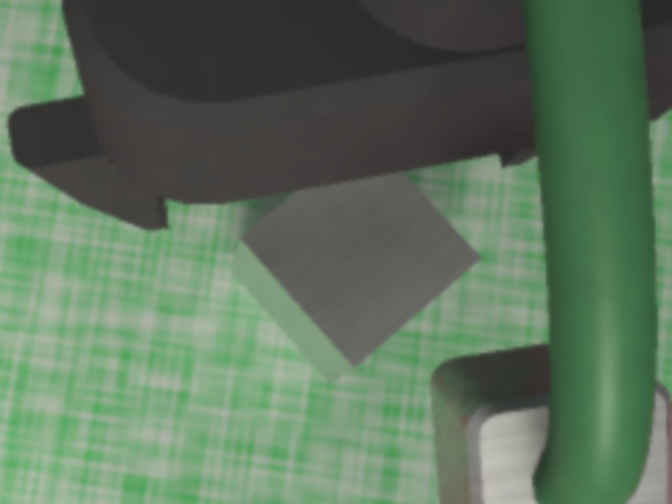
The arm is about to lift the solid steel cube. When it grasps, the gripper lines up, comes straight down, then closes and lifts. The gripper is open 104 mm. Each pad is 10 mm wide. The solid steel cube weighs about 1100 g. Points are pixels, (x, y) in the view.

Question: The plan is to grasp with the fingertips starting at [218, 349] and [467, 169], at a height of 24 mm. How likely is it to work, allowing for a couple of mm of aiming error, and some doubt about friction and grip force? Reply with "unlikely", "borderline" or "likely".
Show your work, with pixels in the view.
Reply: Way in: clear.
The fingers overlap it by 28 mm from their tips.
Width at the pads: 52 mm
Once gripped, the pads press on it head-on.
Weight: about 1100 g
Center of mass: [347, 266], 3 mm horizontally from the middle of where it's gripped
The pads can hold that.
Answer: likely
